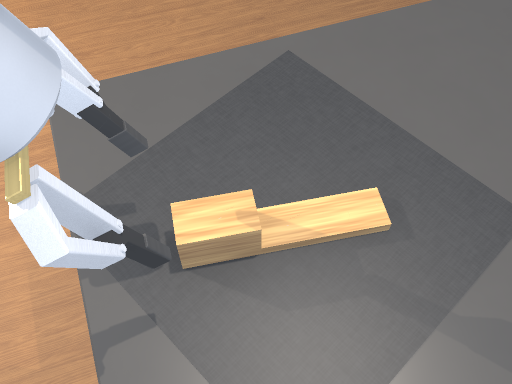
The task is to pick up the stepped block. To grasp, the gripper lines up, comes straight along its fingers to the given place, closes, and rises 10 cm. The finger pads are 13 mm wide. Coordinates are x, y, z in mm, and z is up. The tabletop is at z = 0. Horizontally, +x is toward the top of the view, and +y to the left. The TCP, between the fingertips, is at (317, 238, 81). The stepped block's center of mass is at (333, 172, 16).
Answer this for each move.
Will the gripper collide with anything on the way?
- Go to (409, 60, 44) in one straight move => No.
